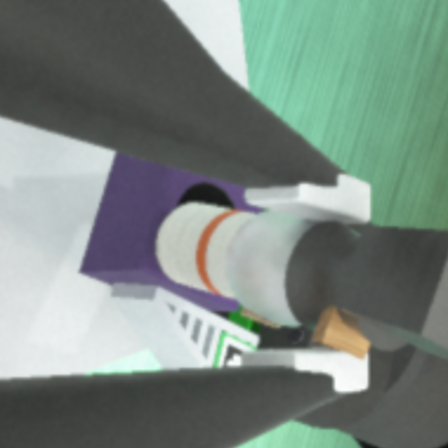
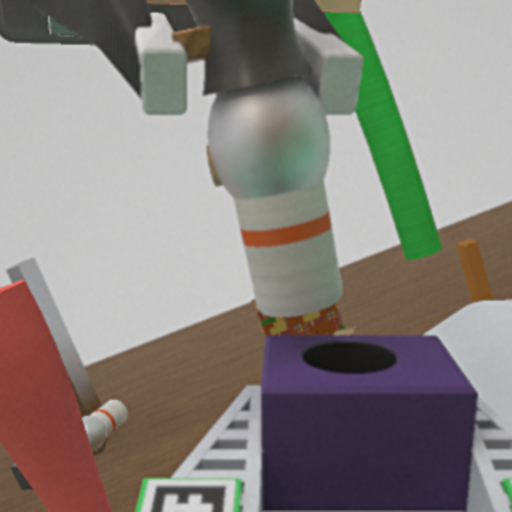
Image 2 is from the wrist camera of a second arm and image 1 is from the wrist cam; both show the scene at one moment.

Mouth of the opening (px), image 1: [208, 222]
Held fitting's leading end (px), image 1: [189, 243]
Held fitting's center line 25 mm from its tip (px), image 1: [261, 260]
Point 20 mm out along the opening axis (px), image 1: [263, 216]
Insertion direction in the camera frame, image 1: [-0.78, 0.03, 0.63]
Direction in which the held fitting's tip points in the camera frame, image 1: [-0.75, -0.16, 0.64]
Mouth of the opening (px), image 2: [349, 356]
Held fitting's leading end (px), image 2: [300, 301]
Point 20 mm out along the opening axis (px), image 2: [352, 259]
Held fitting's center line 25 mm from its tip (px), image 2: [277, 185]
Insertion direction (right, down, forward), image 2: [0.00, 0.95, 0.30]
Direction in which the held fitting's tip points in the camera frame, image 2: [0.19, 0.92, 0.34]
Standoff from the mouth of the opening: 9 mm
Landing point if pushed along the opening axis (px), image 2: [300, 340]
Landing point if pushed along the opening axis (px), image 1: [165, 245]
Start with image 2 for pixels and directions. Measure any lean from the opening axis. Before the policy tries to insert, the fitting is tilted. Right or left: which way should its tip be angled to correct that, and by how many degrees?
Left, 11 degrees
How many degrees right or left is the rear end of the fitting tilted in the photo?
11° left.
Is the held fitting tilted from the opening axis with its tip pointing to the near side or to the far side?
Far side
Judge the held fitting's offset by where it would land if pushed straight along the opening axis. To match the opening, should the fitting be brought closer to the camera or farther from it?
Closer
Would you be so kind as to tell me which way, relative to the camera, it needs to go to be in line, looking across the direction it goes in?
Toward the camera
